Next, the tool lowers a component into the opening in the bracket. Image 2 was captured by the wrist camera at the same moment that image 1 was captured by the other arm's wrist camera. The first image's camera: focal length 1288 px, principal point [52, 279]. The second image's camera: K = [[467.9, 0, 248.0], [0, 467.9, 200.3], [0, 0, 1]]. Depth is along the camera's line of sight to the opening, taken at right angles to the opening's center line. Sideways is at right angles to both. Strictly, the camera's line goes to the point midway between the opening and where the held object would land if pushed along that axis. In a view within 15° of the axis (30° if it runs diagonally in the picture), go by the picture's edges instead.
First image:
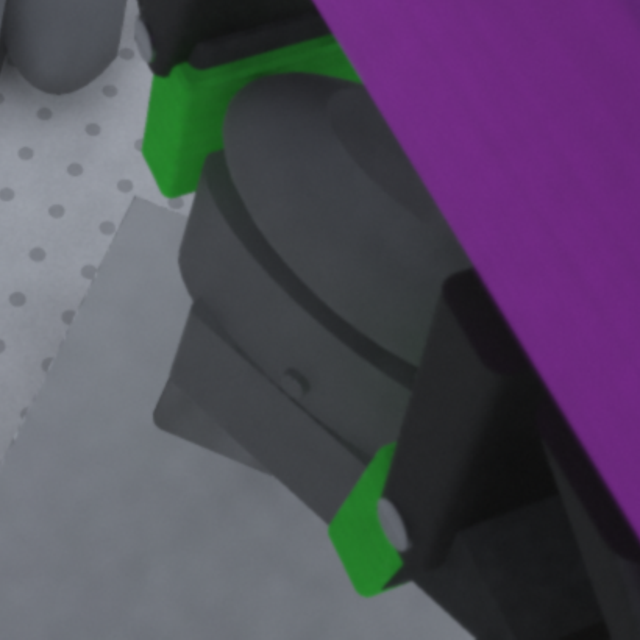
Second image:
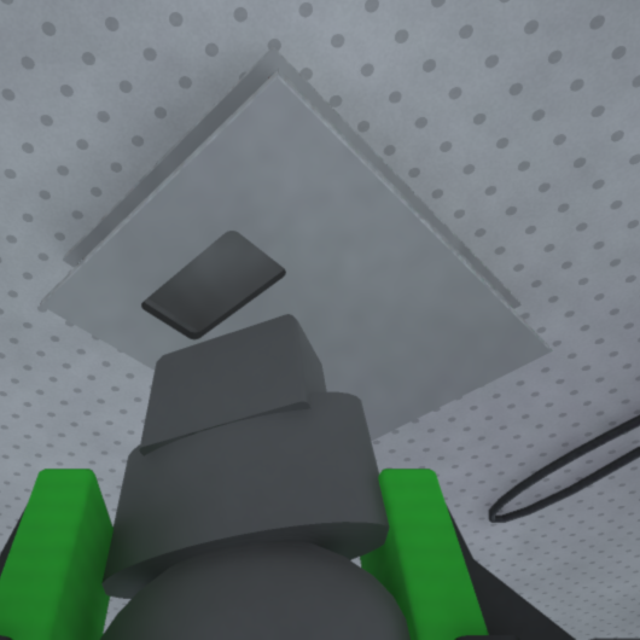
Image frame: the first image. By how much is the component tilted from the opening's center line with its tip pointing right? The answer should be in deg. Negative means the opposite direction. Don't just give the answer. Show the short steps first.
Tip at [295, 420]
50 mm back along its center line: [414, 209]
If it were straight, that would be at [398, 209]
The difference has a component of 15.1 px right
At about 10.97 px/mm, that's 15.1 / 10.97 = 1.4 mm
Its back end leans asin(1.4 / 50) = 2° that way, so its tip points left
Final answer: -2

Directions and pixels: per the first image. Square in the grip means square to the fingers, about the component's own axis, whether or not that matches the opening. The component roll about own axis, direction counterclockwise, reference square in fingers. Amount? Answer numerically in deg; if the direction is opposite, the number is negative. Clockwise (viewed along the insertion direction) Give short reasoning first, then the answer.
Across its tip, its midline runs from [210, 344] to [385, 500]
Square in the fingers, that would run from [247, 323] to [346, 525]
So it's rolled about 24° counterclockwise
Final answer: 24

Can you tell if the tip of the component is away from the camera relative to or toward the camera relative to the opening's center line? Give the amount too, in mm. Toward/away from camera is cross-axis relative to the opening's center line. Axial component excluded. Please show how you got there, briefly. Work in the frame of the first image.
The first image: tip at [295, 420], opening at [278, 415]
The second image: tip at [239, 359], opening at [211, 289]
Let g be the gap along the axis, d the offset away from the first image's camera, and s the offset to the right in the first image
s ≈ 2.2 mm
In the first image it looks 0.3 mm out along the axis: 0.44 g + 0.9 d - 0.01 s = 0.3
In the second image it looks 13.6 mm out along the axis: 0.69 g - 0.48 d - 0.54 s = 13.6
Solving: g = 16.2 mm, d = -7.6 mm
Final answer: 7.6 mm toward

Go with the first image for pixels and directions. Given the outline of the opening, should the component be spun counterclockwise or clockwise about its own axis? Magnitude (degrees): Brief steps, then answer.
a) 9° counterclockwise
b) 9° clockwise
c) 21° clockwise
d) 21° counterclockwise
Across its tip, its midline runs from [210, 344] to [385, 500]
Matched to the opening, that would run from [188, 374] to [404, 467]
So it's rolled about 21° clockwise
Final answer: d

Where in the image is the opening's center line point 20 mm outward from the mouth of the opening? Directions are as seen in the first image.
[307, 353]

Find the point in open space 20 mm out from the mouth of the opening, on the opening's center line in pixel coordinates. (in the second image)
[204, 361]

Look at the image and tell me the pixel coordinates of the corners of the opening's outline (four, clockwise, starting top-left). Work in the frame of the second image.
[137, 306], [231, 227], [289, 272], [194, 342]

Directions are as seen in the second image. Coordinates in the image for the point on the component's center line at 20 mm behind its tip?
[238, 453]

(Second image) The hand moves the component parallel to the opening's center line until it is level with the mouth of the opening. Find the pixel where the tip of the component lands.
[240, 302]

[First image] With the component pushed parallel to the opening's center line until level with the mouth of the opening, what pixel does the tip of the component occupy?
[272, 466]

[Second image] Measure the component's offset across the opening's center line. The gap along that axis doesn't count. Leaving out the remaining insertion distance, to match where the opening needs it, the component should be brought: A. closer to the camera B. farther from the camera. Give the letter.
A

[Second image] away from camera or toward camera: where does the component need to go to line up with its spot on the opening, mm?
toward camera, 3.6 mm

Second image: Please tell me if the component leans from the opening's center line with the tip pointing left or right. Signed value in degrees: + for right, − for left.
-1

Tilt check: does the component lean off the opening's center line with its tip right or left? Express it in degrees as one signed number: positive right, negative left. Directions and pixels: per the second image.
-1
